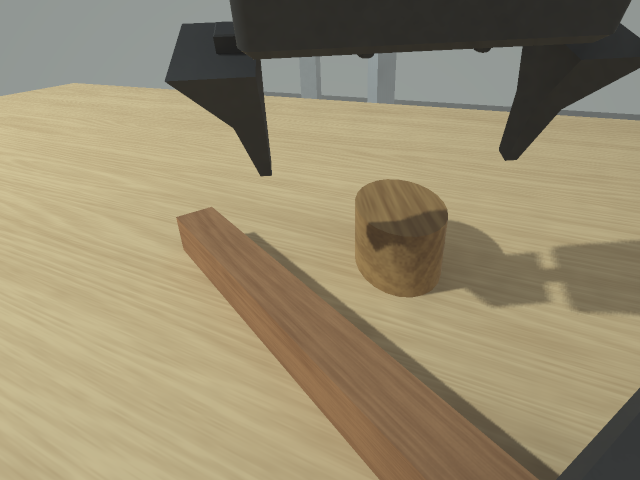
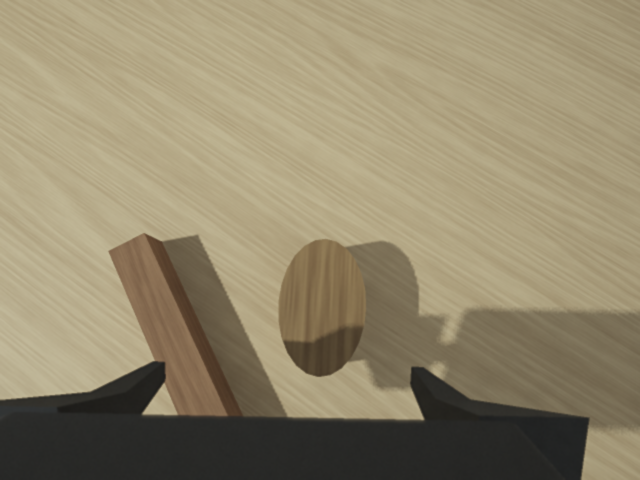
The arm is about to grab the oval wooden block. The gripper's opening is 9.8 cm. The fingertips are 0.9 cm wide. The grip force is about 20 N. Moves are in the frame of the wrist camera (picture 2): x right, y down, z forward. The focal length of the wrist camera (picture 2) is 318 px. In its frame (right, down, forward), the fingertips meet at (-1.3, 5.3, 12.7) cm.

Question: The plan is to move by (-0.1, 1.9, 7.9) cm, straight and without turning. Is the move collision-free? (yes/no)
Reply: no

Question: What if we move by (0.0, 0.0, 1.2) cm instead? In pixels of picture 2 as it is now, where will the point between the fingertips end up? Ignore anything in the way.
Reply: (291, 361)

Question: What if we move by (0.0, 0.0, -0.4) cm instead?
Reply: (287, 376)
